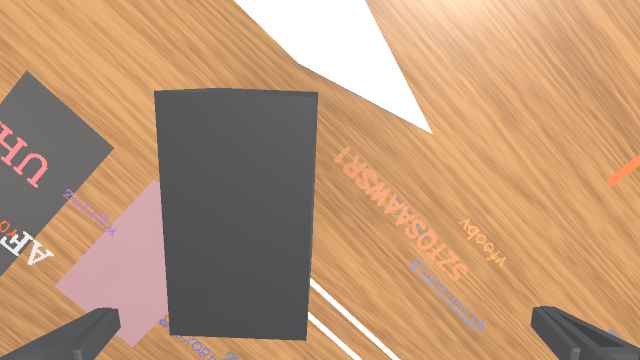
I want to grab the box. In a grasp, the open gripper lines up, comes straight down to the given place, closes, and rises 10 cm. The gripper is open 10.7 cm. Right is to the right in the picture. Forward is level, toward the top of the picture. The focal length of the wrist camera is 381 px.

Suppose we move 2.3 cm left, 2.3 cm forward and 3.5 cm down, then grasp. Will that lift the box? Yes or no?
Yes

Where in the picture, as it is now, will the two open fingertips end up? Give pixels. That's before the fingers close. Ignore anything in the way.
(96, 194) and (415, 192)
